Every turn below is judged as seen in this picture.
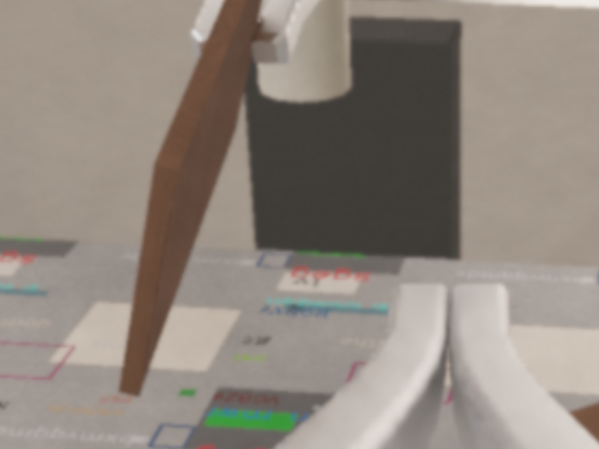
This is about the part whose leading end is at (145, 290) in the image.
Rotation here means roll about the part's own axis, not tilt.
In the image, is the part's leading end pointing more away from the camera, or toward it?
toward
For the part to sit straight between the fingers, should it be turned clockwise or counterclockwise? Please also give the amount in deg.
counterclockwise, 17°
